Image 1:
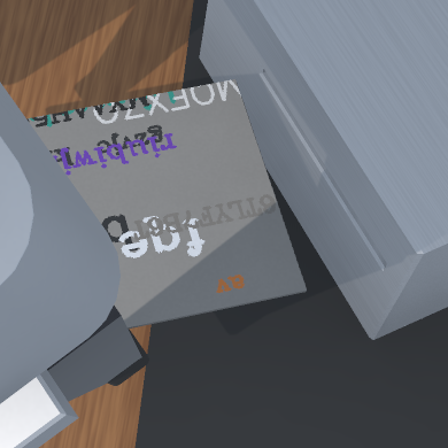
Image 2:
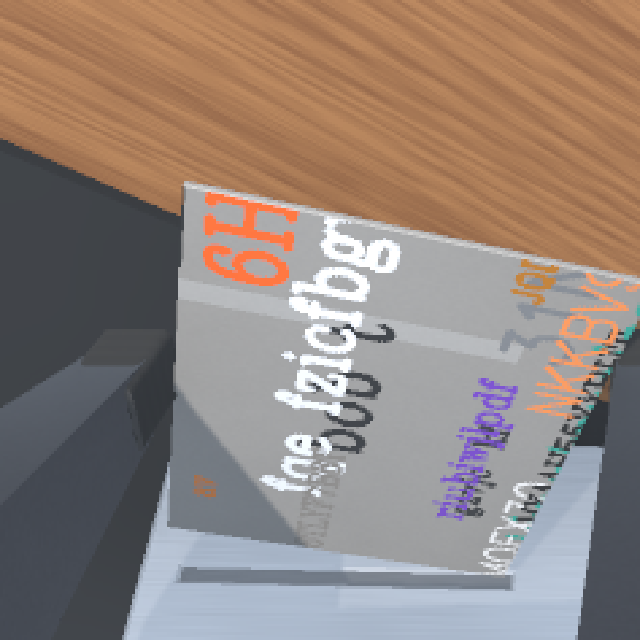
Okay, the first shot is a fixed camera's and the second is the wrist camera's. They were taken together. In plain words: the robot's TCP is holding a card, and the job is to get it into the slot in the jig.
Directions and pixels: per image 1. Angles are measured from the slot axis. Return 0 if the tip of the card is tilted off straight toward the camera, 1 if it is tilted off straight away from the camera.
0
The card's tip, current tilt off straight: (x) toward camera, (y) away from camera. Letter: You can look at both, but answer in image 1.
x
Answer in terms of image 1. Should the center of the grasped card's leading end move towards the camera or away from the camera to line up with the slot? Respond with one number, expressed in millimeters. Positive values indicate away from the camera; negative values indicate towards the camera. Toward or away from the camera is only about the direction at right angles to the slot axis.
1.8
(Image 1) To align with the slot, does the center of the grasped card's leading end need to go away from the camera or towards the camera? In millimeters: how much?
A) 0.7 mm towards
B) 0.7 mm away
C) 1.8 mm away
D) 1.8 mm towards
C
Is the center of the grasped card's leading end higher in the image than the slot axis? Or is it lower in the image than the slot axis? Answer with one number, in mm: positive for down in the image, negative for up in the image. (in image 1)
-0.8
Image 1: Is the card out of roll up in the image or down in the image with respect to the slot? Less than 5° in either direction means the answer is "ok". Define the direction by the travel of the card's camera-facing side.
ok
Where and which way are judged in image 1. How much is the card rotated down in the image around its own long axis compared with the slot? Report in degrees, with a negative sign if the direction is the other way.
2
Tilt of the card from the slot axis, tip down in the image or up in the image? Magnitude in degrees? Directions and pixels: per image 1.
11° down
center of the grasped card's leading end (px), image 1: (270, 181)
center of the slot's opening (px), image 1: (320, 164)
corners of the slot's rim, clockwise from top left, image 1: (261, 67), (384, 262), (382, 267), (260, 73)
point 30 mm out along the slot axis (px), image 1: (201, 215)
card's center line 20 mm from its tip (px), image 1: (183, 199)
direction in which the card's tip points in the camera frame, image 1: [0.97, -0.20, 0.10]
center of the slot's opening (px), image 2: (348, 576)
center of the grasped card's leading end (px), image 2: (341, 550)
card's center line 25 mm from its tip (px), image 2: (361, 480)
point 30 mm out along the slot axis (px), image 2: (335, 486)
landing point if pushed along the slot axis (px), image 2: (347, 587)
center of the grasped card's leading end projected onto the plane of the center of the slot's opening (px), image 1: (321, 160)
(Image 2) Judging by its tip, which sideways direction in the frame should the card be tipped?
Right
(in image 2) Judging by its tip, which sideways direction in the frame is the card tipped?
Left
